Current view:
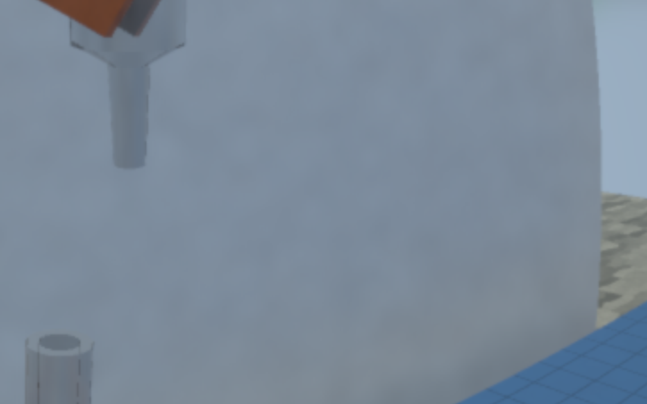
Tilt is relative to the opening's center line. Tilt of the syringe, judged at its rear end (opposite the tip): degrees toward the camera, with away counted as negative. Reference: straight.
8°
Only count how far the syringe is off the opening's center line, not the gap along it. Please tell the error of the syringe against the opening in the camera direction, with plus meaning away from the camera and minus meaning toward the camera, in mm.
-5 mm
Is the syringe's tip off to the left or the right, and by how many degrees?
The right, 3°
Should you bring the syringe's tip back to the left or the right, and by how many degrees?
The left, 3°
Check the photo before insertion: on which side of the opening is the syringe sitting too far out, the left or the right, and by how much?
The right, 9 mm
